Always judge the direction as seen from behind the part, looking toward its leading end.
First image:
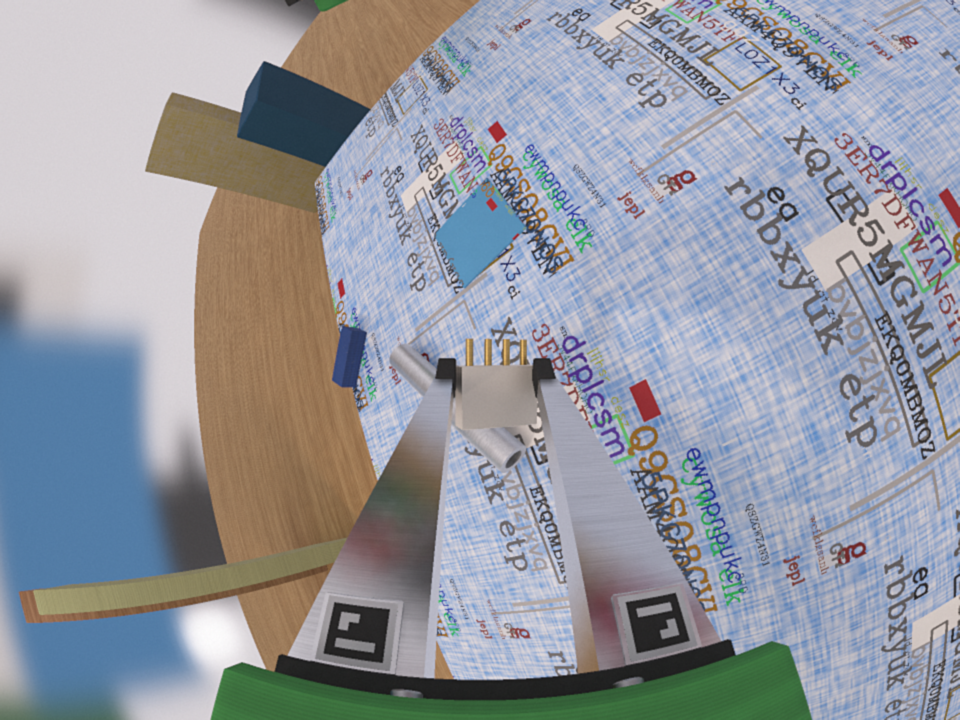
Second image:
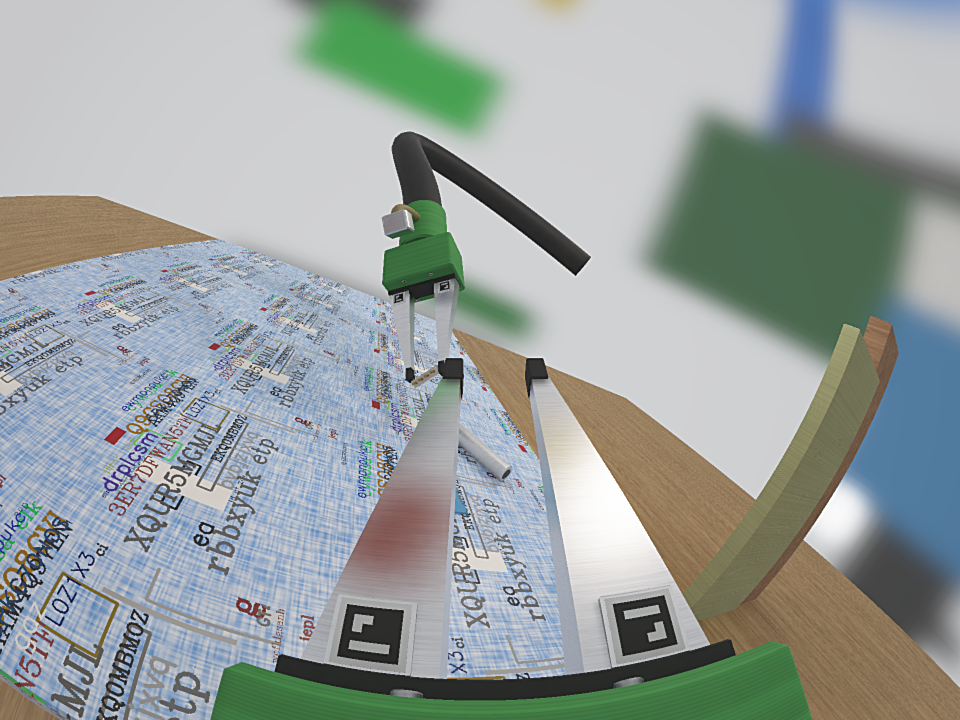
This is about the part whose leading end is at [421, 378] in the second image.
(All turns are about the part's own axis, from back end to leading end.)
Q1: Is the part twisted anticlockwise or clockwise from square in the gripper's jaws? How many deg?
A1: clockwise, 20°
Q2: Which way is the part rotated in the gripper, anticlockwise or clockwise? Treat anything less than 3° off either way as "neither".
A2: clockwise
